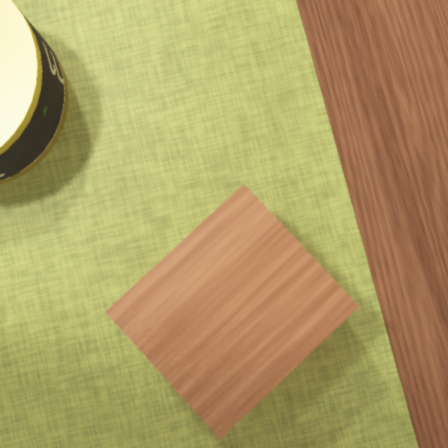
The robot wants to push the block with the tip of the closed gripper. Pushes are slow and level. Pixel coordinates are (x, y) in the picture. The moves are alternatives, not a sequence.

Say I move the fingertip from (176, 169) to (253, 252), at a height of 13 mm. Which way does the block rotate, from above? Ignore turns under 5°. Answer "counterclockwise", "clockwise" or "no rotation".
clockwise

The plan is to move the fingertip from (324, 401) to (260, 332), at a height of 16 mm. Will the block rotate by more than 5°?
No

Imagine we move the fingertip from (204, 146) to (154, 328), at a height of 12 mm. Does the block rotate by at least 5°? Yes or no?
Yes
